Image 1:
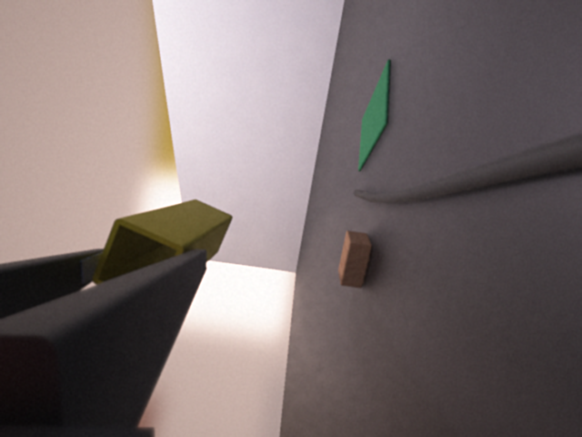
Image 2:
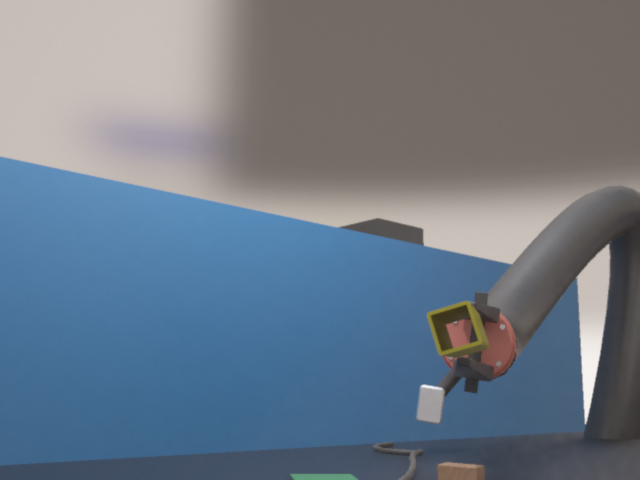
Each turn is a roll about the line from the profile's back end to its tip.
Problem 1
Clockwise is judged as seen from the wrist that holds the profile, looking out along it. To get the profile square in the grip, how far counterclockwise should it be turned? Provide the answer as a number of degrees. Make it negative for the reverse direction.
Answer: +24
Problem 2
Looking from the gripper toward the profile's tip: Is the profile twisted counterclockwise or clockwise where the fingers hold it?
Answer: Clockwise
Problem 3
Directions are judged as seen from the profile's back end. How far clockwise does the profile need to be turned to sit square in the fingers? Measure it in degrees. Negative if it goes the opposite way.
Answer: -24
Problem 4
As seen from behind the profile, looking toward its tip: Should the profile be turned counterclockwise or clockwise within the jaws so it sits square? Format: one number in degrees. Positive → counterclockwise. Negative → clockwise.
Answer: +24
